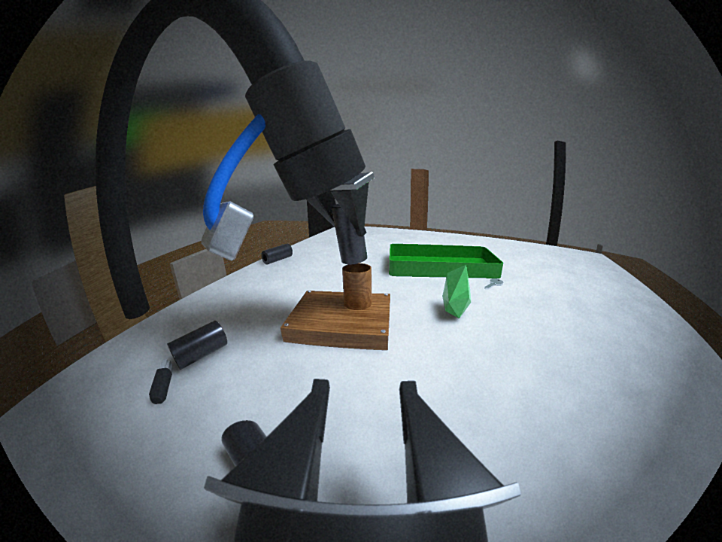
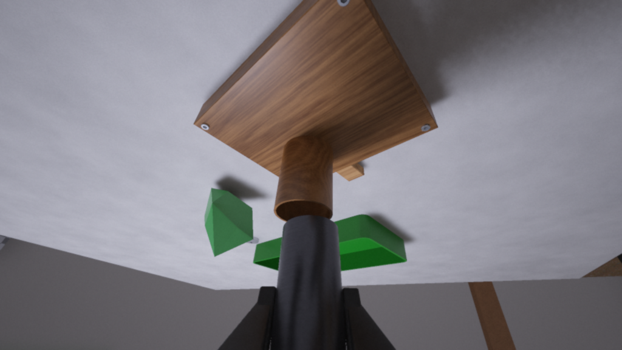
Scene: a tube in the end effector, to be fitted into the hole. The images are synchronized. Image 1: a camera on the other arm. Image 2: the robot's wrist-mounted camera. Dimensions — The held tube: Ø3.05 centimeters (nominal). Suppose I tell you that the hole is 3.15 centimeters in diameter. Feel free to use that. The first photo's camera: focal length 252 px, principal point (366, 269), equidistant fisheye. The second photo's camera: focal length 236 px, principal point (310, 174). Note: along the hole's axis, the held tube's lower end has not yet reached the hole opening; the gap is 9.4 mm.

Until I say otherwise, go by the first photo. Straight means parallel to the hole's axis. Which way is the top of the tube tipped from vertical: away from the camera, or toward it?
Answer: toward
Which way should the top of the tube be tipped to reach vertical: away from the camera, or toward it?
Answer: away
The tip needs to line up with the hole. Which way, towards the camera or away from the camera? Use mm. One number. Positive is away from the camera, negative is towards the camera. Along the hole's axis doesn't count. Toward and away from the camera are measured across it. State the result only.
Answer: -4.1
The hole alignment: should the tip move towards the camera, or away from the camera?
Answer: towards
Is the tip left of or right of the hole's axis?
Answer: left
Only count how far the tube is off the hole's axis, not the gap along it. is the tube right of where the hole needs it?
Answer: no
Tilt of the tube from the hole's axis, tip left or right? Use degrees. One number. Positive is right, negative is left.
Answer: 7.0
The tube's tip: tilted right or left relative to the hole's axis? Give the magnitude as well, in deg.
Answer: 7.0° right
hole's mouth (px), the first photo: (356, 267)
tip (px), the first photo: (354, 259)
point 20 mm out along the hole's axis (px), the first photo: (356, 251)
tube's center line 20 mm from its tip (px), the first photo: (351, 242)
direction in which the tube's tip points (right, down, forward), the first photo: [0.13, 0.90, 0.40]
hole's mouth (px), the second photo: (303, 213)
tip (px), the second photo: (310, 230)
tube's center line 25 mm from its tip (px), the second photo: (309, 276)
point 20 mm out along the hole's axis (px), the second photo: (300, 248)
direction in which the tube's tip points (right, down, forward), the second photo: [0.02, -0.74, 0.67]
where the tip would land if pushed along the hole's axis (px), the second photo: (311, 214)
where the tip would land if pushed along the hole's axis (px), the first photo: (354, 266)
